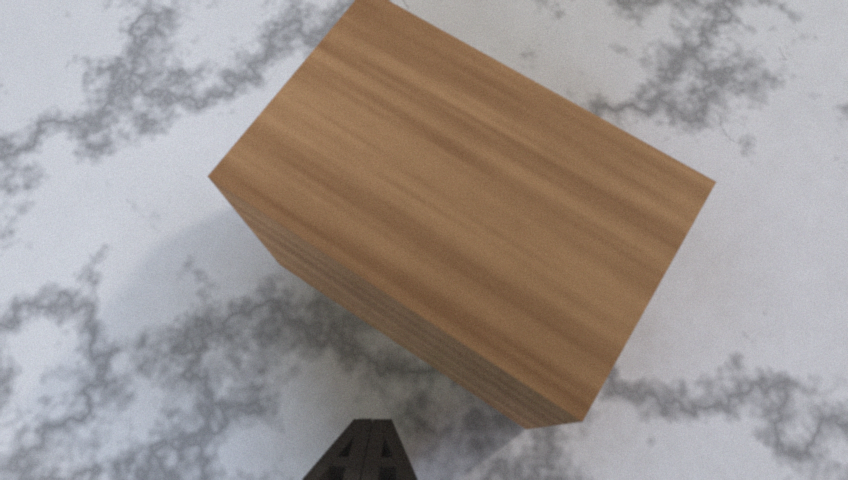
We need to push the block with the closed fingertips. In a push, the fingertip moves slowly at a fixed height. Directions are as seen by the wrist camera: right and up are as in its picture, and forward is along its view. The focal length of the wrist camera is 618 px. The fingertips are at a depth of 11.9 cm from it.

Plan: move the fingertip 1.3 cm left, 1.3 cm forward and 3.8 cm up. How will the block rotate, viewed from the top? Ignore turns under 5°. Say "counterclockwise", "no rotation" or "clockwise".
clockwise

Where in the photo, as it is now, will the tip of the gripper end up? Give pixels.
[316, 253]

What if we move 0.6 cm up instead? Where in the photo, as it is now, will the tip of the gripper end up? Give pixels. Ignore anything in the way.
[373, 424]
